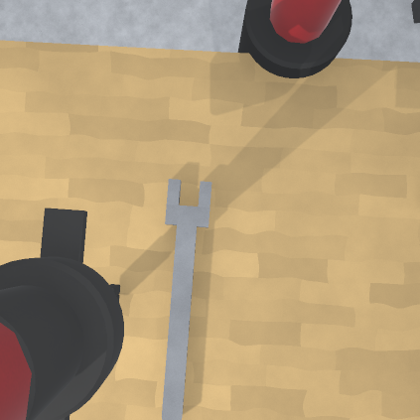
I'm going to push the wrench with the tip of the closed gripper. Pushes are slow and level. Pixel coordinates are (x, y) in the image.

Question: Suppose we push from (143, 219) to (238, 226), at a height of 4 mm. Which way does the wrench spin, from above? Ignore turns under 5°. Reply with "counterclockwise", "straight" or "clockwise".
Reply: clockwise
